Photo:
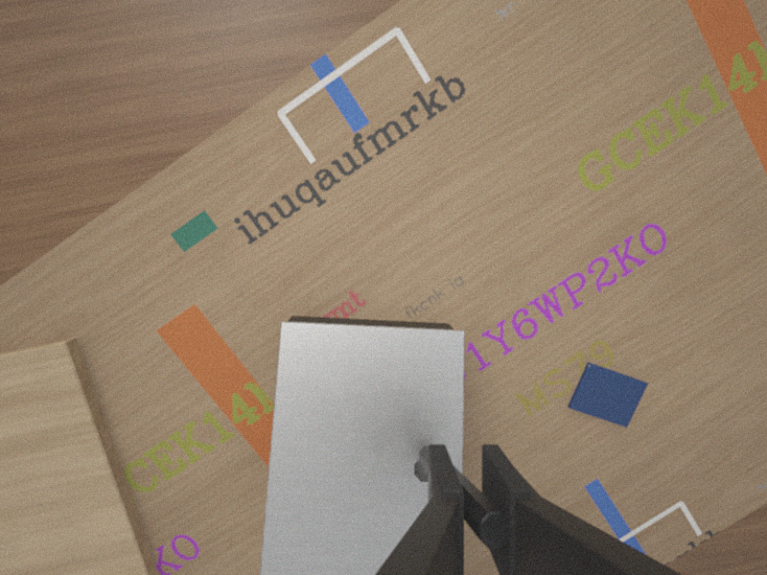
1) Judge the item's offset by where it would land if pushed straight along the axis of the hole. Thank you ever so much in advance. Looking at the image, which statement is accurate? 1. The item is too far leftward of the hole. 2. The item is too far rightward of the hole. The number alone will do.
2

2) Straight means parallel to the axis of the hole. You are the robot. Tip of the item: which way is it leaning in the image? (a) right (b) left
b

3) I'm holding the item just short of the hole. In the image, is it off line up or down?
up

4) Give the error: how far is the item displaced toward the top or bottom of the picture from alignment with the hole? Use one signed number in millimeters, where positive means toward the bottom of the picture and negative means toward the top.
-4.5 mm

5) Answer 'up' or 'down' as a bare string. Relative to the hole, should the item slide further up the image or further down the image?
down
